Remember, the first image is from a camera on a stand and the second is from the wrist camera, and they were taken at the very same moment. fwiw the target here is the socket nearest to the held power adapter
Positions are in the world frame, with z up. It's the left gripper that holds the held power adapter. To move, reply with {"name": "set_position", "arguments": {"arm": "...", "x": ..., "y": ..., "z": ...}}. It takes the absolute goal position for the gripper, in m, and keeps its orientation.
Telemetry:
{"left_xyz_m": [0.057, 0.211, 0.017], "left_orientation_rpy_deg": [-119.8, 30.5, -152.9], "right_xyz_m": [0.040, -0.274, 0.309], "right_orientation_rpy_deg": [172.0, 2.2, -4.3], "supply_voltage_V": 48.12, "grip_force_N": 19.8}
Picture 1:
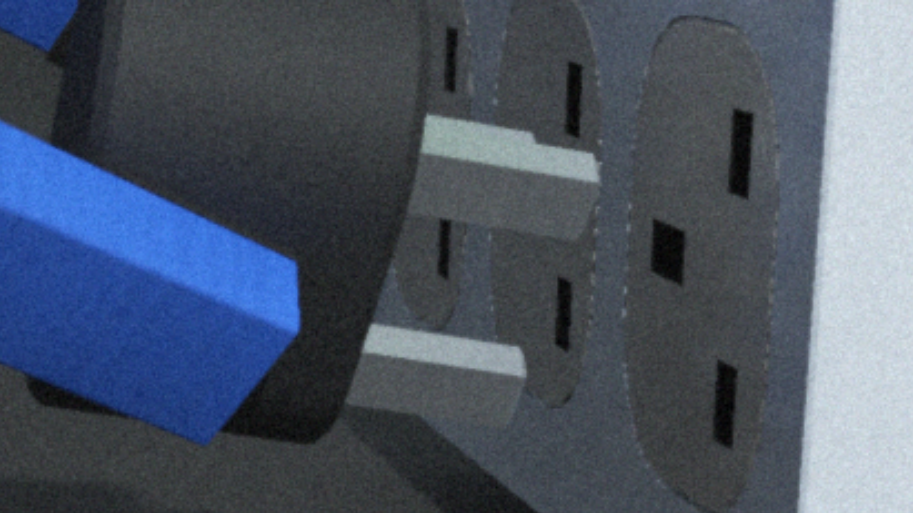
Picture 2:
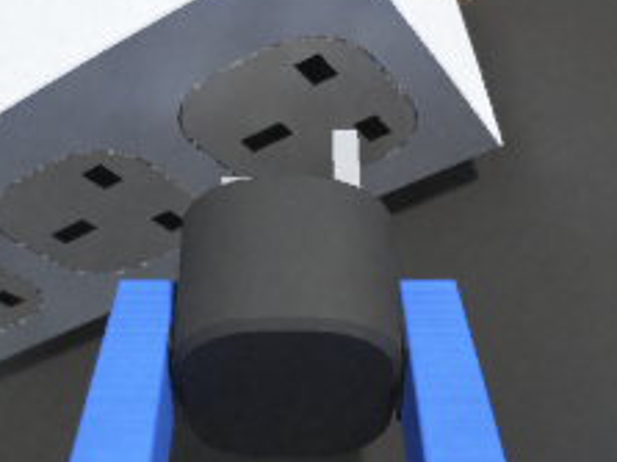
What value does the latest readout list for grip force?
19.8 N
